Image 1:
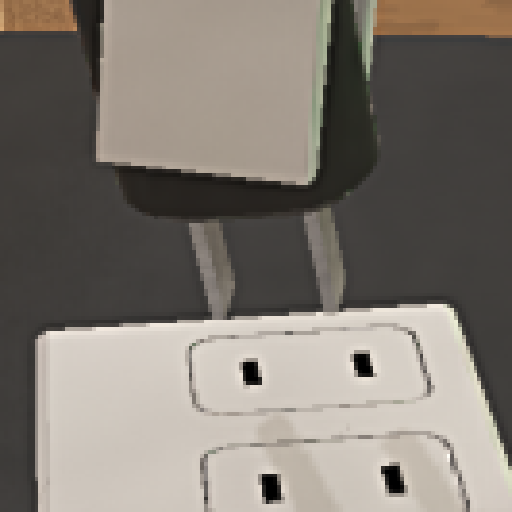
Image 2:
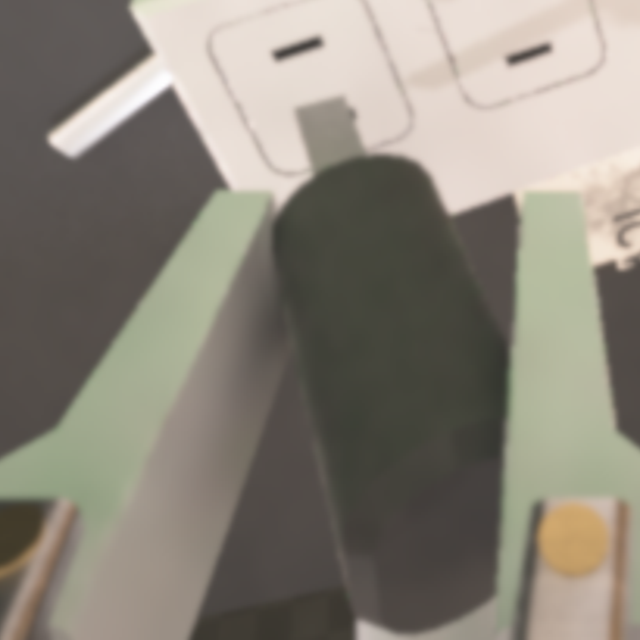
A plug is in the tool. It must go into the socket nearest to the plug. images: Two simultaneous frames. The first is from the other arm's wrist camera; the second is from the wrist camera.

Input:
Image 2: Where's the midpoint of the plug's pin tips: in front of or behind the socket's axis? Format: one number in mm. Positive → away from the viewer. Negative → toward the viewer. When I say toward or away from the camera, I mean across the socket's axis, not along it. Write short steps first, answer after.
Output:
Image 2: tip at (323, 141), socket at (315, 85)
Image 1: tip at (279, 301), socket at (307, 369)
Let g be the gap along the axis, d the offset away from image 2's camera, and s the offset to the right in image 2
s ≈ 1.4 mm
In image 2 it looks 6.9 mm out along the axis: 0.57 g + 0.82 d - 0.01 s = 6.9
In image 1 it looks 7.6 mm out along the axis: 0.91 g + 0.13 d - 0.39 s = 7.6
Solving: g = 8.6 mm, d = 2.5 mm
So: 2.5
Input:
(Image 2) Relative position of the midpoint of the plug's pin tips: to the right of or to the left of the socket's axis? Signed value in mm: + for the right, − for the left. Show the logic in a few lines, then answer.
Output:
Tip at (323, 141), socket at (315, 85)
Gap along the axis ≈ 8.6 mm
Pushed straight in, it lands at (325, 100)
Its miss has a component of 10.4 px to the right
Scale that way ≈ 7.59 px/mm
Offset = 10.4 / 7.59 = 1.4 mm
So: 1.4
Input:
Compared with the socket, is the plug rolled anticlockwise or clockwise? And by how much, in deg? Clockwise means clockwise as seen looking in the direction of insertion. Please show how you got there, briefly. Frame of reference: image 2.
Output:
Across its tip, its midline runs from (298, 148) to (347, 134)
Matched to the socket, that would run from (299, 152) to (346, 129)
So it's rolled about 15° clockwise
So: Clockwise, 15 degrees
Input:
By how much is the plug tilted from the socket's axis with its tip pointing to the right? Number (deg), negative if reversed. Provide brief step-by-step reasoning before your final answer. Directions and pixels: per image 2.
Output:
Tip at (323, 141)
50 mm back along its center line: (454, 532)
If it were straight, that would be at (304, 543)
The difference has a component of 153.7 px to the right
At about 12.35 px/mm, that's 153.7 / 12.35 = 12.4 mm
Its back end leans asin(12.4 / 50) = 14° that way, so its tip points to the left
So: -14
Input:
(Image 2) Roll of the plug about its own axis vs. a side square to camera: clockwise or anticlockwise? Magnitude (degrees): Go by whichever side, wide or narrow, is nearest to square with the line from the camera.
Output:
Clockwise, 8 degrees
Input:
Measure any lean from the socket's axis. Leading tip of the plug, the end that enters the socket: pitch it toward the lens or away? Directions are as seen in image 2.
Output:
Away
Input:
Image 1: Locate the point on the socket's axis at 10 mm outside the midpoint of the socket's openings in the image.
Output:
(304, 287)
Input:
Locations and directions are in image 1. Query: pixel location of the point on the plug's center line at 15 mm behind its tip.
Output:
(254, 189)
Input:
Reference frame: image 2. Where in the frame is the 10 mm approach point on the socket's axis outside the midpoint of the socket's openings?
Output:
(312, 132)
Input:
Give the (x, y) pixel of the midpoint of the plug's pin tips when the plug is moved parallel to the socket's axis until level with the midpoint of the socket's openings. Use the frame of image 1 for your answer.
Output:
(282, 371)
